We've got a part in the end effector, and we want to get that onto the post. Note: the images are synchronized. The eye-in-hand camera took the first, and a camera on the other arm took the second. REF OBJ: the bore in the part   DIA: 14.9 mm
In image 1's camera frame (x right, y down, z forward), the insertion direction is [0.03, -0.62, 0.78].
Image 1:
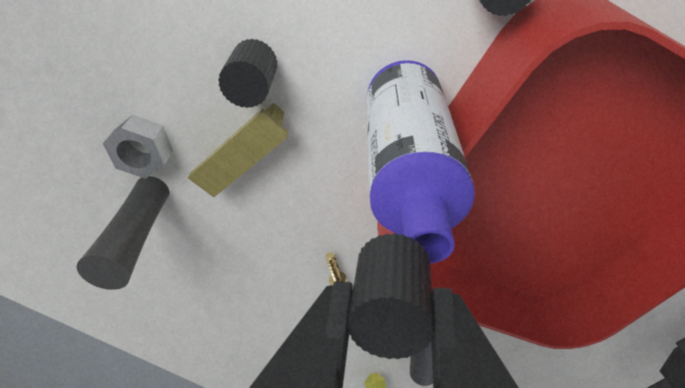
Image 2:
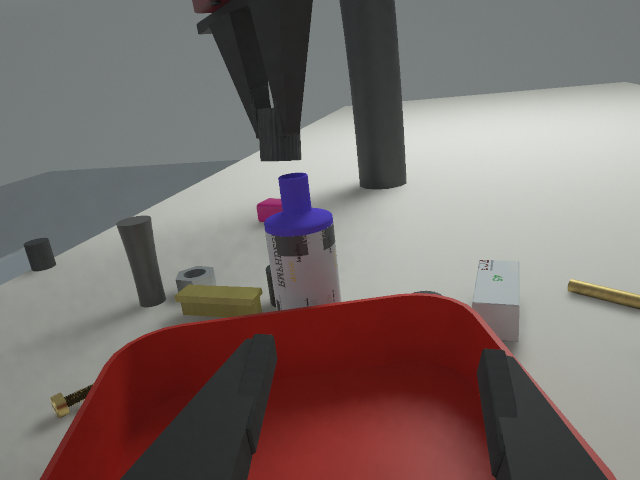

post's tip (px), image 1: (429, 247)
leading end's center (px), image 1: (393, 262)
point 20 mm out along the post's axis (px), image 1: (439, 302)
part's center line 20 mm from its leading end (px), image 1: (390, 314)
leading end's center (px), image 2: (281, 160)
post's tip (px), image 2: (292, 175)
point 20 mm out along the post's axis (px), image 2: (287, 134)
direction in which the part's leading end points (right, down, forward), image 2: [0.03, 0.98, 0.18]
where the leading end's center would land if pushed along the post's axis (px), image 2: (282, 173)
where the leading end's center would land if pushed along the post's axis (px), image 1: (392, 246)
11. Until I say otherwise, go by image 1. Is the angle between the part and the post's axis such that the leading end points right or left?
right
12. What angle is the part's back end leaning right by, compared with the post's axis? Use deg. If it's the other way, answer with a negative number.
-4
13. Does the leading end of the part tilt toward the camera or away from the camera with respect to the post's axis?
away
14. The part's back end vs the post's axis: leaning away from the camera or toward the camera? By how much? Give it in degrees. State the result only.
toward, 9°
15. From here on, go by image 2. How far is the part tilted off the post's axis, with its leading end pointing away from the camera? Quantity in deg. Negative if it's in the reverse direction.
-9
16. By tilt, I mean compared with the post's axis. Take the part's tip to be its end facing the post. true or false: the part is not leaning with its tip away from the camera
true
